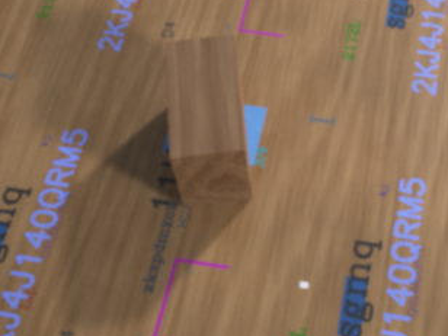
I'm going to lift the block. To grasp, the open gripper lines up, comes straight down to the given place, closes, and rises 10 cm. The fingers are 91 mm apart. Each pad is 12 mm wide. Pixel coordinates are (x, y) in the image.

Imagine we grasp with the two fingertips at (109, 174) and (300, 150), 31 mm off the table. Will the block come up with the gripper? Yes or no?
Yes
